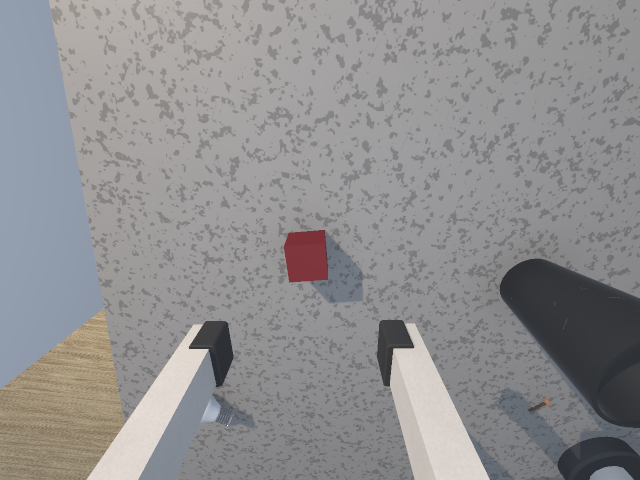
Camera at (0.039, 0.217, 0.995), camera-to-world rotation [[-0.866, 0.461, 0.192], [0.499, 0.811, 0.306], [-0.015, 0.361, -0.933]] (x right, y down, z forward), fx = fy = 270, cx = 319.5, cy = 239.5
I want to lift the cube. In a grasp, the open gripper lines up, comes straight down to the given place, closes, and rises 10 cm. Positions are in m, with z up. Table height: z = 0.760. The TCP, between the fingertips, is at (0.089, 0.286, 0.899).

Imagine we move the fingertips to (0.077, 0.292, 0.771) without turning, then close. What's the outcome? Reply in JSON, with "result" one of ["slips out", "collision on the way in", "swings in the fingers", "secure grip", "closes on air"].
{"result": "collision on the way in"}
